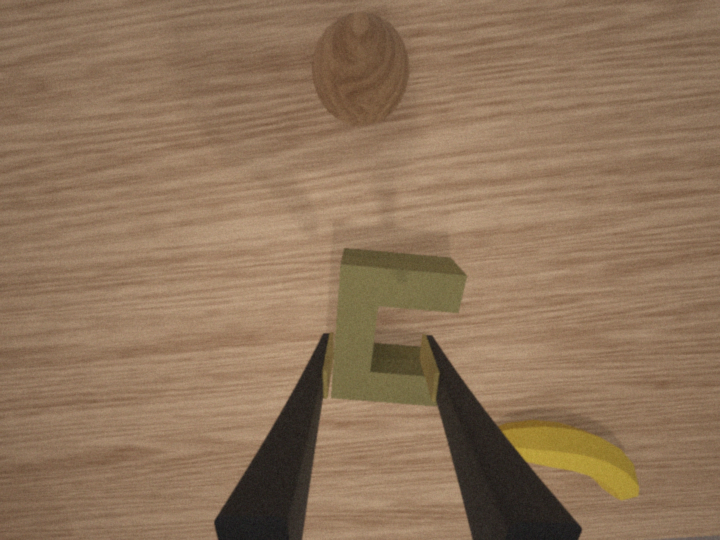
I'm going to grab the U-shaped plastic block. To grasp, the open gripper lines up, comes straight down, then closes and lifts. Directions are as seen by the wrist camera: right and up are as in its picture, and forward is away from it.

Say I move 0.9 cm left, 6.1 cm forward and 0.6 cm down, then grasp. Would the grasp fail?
No.
